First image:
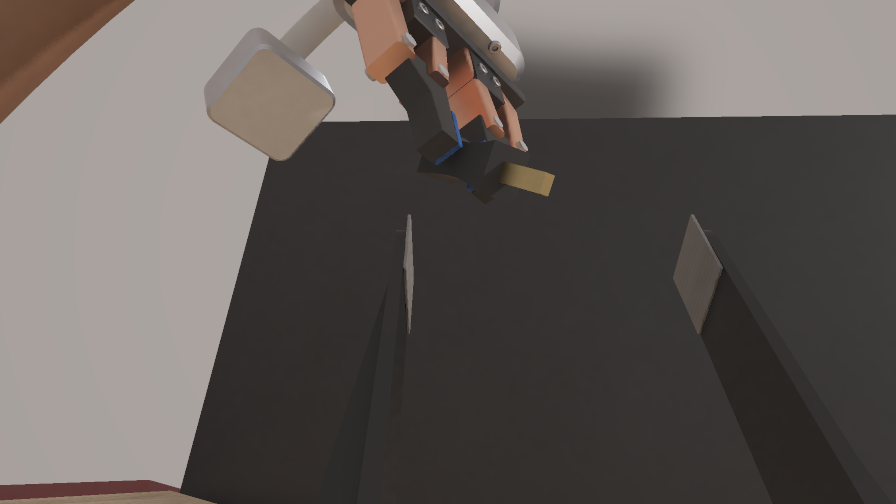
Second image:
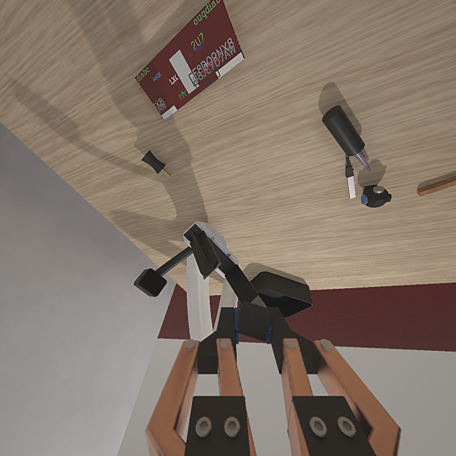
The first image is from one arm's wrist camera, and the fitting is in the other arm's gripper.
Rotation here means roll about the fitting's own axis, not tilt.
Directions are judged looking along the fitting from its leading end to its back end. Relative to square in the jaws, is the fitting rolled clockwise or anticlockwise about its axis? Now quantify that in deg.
16° anticlockwise
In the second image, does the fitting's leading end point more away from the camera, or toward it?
Away
